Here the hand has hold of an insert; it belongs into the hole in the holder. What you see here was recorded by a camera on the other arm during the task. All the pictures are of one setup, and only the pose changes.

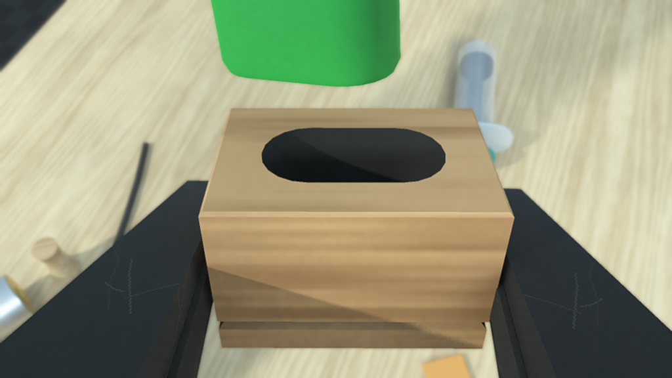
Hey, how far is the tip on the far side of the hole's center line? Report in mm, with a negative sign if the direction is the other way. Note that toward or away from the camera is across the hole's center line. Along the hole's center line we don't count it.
2

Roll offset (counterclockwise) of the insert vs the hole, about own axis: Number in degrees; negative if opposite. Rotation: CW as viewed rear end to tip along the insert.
-23.8

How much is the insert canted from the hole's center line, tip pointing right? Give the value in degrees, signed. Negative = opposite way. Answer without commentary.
4.7

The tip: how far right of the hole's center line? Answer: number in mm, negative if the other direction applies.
-5

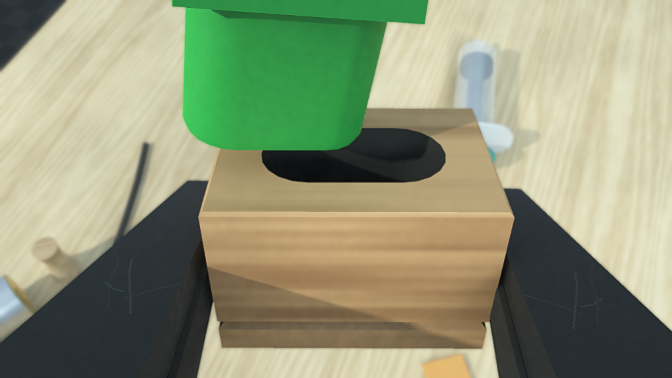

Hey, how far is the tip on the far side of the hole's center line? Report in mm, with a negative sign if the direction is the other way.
1

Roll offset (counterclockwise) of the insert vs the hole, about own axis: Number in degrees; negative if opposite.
15.0

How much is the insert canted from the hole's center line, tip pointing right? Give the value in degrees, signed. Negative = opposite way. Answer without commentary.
-10.0

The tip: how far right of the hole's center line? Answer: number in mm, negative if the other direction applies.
-9

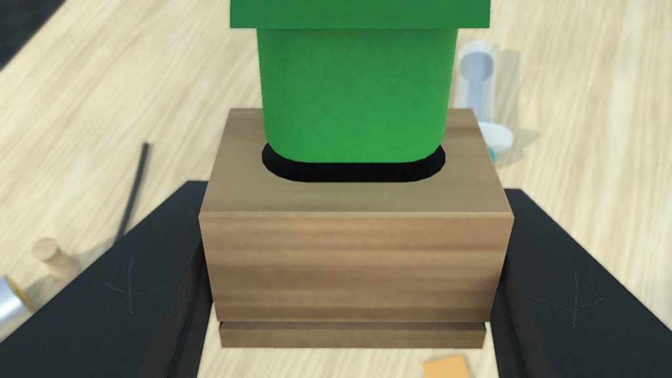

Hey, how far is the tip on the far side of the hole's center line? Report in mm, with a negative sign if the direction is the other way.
0

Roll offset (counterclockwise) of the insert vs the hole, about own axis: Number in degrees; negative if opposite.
0.0

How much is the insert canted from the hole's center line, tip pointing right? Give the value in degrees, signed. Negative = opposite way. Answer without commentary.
0.0

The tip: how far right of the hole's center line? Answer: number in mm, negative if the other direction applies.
0

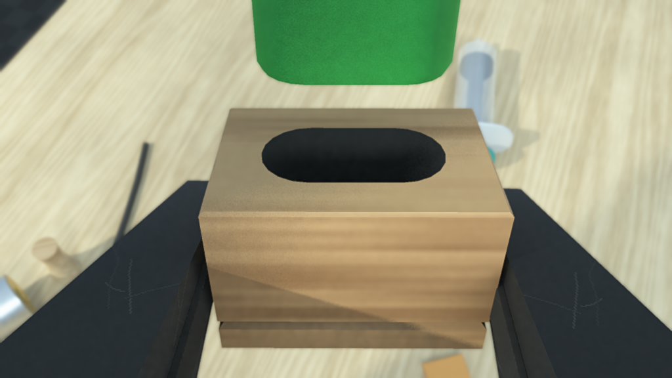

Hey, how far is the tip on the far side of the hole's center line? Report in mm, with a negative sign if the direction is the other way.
0

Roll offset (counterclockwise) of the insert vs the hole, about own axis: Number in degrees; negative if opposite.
0.0

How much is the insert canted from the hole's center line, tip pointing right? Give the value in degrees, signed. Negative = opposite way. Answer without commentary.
0.0

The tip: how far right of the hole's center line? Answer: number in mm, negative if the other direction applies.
0

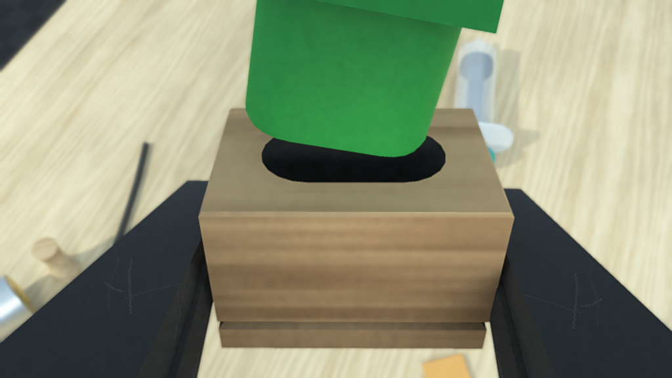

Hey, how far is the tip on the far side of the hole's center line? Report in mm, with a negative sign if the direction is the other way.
-1

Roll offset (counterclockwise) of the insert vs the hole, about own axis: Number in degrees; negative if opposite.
0.0

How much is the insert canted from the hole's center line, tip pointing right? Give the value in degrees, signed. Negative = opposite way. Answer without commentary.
-10.6

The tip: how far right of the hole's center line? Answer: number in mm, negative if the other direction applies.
-2

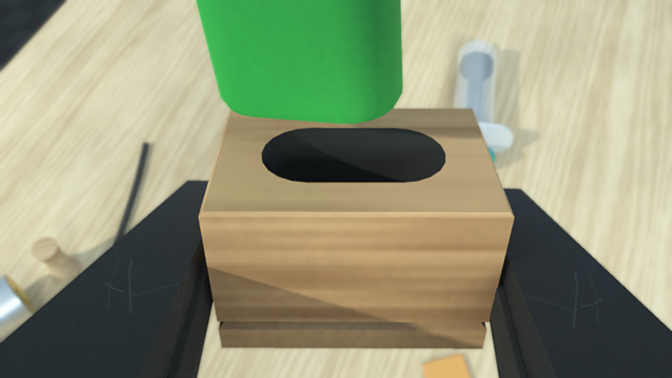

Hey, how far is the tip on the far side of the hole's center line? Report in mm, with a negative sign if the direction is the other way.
0

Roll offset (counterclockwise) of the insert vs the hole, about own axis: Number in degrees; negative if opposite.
-16.0

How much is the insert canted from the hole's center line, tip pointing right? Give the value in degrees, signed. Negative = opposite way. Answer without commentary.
5.6

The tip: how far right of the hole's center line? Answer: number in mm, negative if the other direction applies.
-5

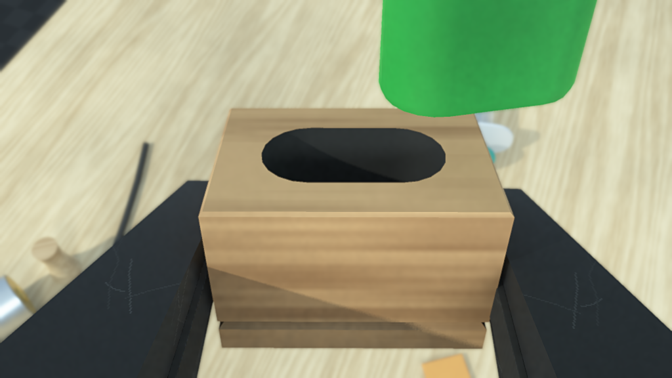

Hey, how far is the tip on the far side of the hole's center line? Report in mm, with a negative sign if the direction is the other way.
-1

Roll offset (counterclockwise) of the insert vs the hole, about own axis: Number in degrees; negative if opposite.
13.4

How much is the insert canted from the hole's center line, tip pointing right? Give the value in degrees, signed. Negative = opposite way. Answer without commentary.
0.0

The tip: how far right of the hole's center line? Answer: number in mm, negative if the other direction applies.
13
